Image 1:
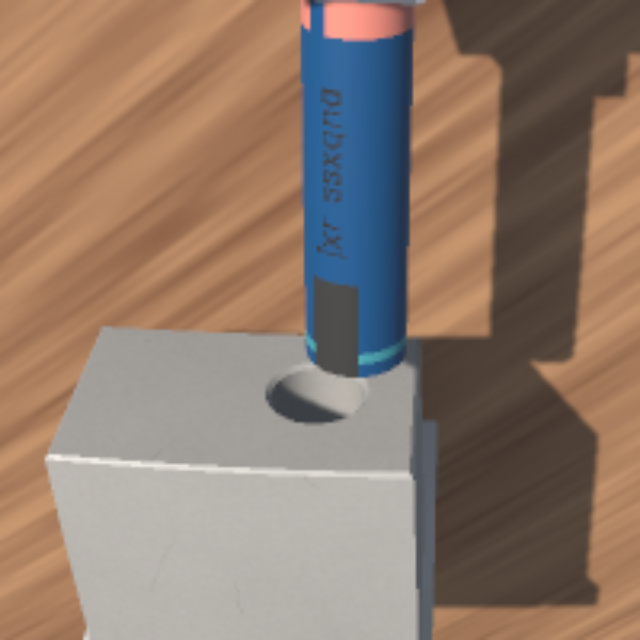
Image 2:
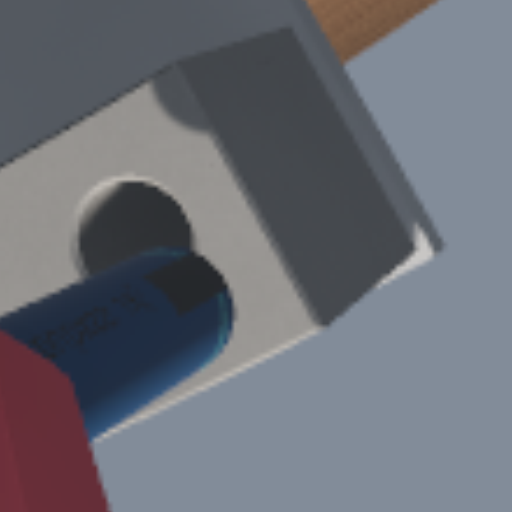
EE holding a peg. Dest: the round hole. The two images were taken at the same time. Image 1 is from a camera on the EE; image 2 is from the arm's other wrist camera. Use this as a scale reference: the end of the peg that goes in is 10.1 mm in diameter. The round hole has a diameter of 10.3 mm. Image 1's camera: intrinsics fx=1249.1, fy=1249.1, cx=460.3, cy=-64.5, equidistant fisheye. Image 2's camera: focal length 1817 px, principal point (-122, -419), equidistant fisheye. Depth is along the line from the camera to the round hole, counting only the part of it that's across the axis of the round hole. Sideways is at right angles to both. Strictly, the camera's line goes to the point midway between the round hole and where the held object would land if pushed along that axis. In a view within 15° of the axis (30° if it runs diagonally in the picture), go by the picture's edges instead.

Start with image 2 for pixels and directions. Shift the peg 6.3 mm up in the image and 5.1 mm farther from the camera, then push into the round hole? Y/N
No. Swing the peg's rear end 2° farther from the camera, pivoting on its tip. Then make that move, and guide it straight in.
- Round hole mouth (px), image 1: (317, 391)
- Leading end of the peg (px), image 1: (356, 348)
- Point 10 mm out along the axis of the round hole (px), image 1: (312, 317)
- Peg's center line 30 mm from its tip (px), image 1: (357, 74)
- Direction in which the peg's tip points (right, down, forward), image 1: [-0.04, 0.96, 0.27]
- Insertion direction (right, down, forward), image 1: [0.00, 0.96, 0.29]
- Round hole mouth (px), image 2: (132, 242)
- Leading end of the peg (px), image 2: (170, 310)
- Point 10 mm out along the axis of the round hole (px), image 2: (81, 267)
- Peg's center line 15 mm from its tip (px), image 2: (93, 354)
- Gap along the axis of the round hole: 10.4 mm
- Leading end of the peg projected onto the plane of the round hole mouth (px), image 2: (219, 280)
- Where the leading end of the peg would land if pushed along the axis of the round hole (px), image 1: (360, 428)

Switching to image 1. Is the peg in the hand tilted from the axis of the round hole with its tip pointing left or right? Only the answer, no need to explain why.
Left

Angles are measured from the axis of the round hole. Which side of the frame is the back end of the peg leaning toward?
Right
